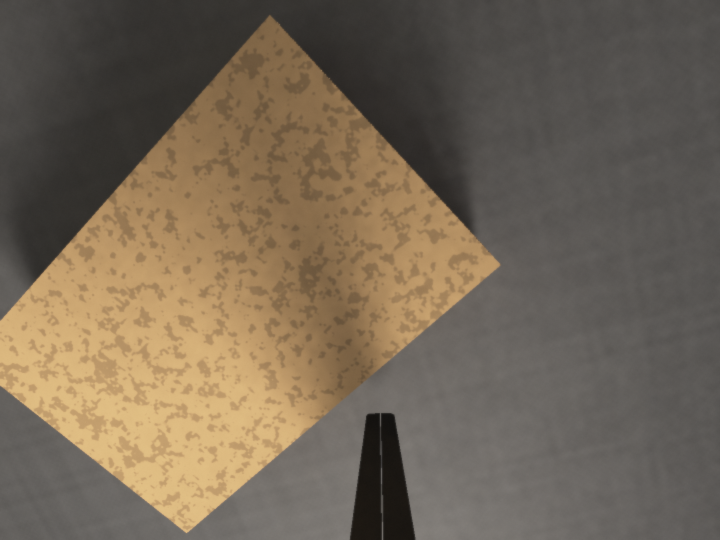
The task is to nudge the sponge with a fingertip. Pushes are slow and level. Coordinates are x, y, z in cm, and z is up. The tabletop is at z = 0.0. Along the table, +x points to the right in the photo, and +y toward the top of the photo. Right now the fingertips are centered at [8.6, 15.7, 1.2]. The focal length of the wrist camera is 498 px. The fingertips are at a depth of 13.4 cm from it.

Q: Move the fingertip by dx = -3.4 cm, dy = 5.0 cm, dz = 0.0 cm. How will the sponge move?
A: It slides, and turns counterclockwise by about 20° (seen from above).
